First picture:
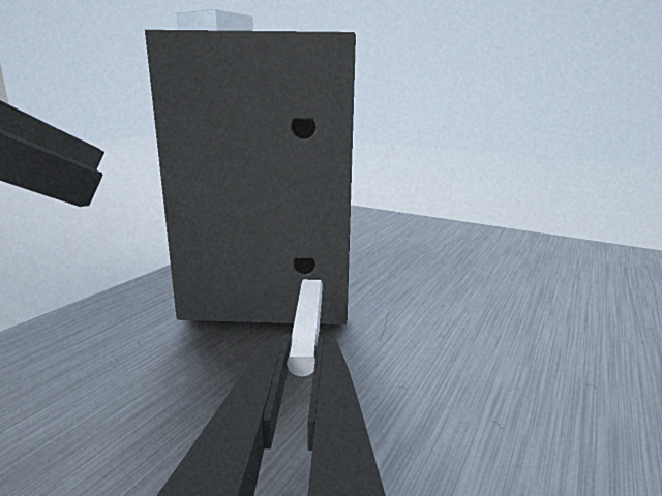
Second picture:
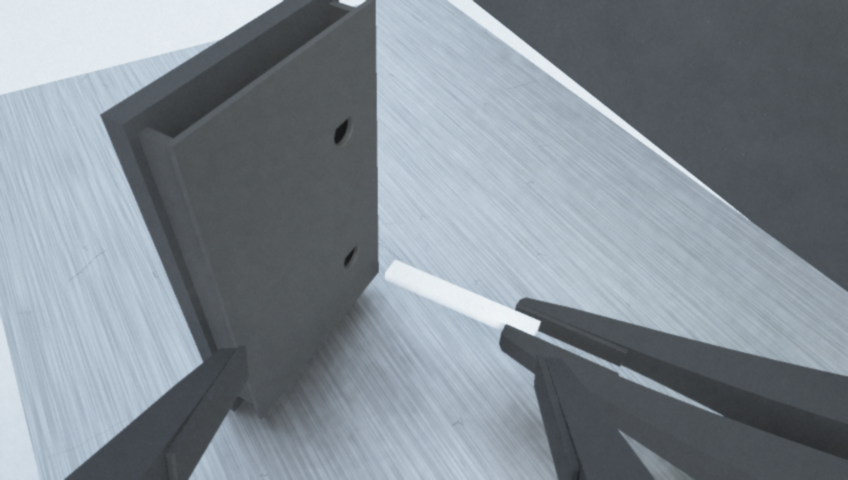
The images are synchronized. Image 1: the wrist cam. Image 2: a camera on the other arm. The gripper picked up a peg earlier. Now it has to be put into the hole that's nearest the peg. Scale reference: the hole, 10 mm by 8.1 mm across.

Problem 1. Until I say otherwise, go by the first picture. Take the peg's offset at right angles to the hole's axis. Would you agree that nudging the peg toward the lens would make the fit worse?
No
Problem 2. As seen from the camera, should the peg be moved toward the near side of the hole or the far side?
near
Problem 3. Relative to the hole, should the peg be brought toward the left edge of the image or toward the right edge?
It should be brought toward the left edge.
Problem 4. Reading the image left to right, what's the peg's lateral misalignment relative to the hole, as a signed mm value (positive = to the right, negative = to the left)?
+5 mm
